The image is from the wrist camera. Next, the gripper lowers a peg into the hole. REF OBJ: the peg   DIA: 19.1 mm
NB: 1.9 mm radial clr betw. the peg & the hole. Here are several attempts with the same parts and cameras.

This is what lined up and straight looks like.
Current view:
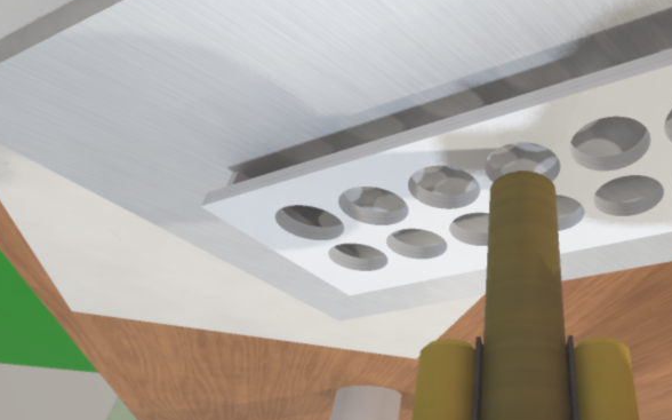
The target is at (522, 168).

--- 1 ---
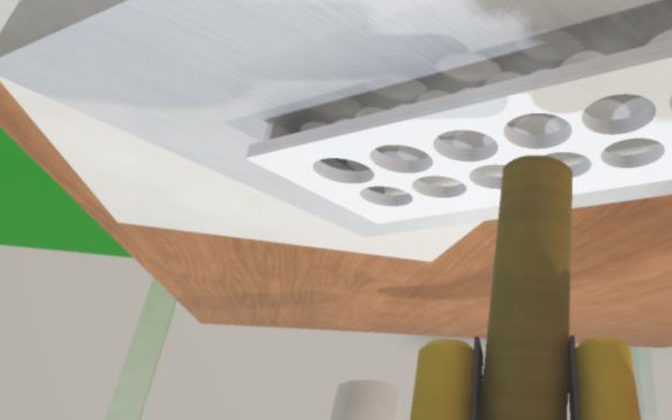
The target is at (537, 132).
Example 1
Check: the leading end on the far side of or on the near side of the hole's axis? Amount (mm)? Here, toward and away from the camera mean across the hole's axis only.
Near side, 19.0 mm

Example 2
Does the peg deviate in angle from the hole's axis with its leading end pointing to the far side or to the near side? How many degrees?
Far side, 1°
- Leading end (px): (537, 169)
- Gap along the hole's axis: 23.3 mm

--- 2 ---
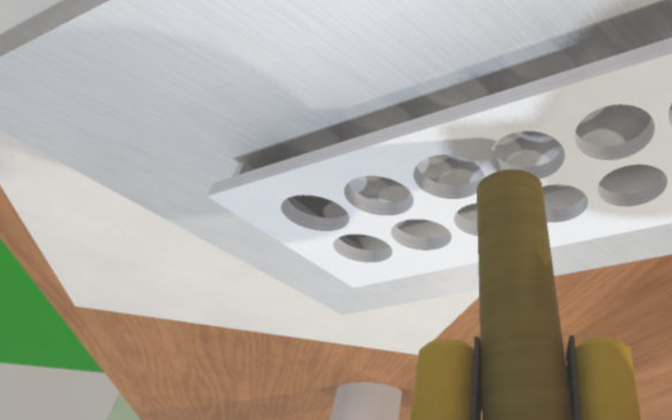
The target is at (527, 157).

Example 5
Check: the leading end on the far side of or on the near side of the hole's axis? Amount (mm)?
Far side, 0.3 mm

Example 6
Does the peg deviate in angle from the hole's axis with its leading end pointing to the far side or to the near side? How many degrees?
Near side, 1°
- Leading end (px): (509, 187)
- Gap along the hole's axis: 11.1 mm

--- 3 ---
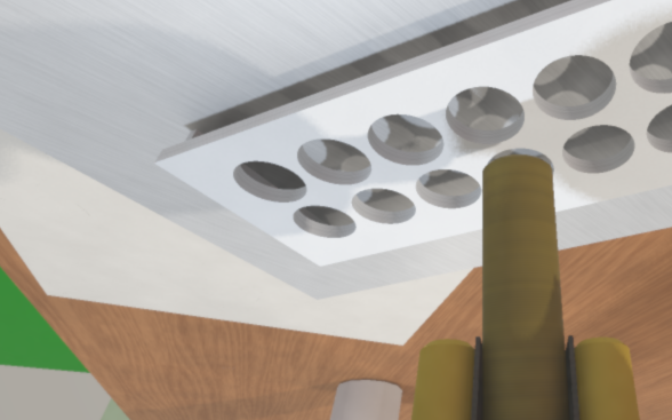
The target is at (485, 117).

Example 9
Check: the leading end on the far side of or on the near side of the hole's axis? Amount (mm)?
Far side, 2.5 mm

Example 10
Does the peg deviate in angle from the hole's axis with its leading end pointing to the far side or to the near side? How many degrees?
Near side, 13°
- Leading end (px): (517, 169)
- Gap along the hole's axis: 17.1 mm

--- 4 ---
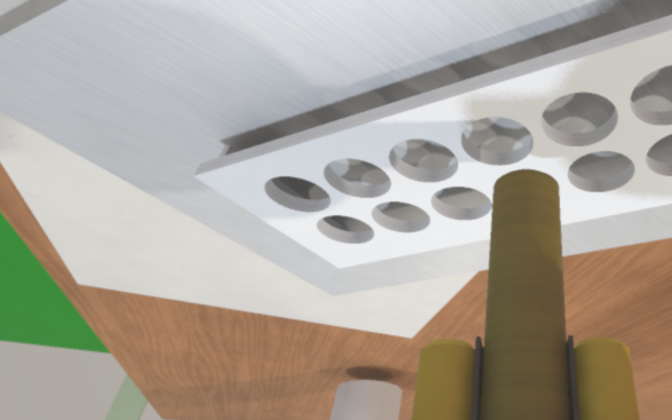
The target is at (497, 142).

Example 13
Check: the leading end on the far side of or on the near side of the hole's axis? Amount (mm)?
Near side, 1.6 mm

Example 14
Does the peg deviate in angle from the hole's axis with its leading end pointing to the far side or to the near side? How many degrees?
0°
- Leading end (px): (526, 186)
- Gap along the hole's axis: 18.0 mm

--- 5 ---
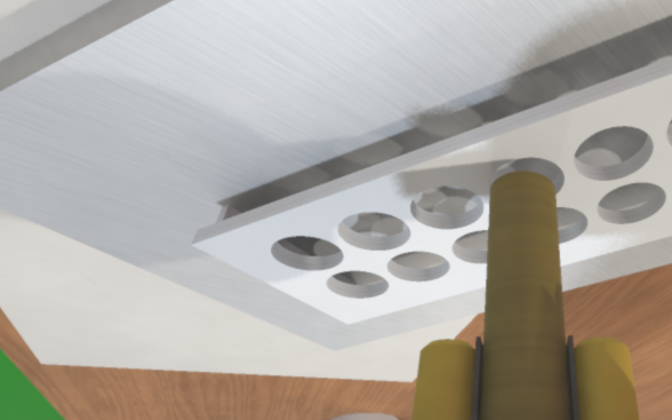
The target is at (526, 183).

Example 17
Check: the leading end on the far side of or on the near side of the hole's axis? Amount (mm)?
Near side, 2.1 mm

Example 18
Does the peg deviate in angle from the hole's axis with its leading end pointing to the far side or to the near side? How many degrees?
Near side, 1°
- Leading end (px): (522, 188)
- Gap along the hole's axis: 3.5 mm

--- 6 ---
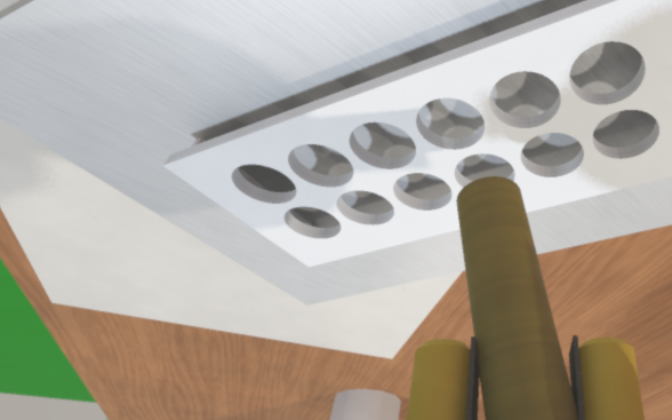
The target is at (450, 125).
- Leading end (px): (488, 195)
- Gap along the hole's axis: 30.0 mm

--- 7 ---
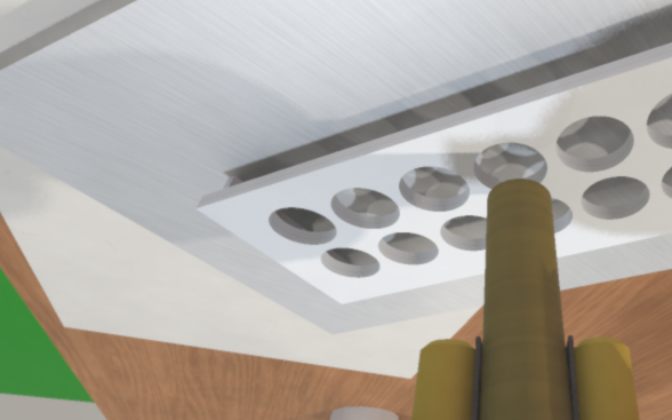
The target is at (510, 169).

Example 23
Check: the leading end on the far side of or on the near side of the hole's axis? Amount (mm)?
Far side, 1.7 mm

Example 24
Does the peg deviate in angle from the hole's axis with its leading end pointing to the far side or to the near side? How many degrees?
Far side, 2°
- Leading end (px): (519, 197)
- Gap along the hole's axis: 10.0 mm
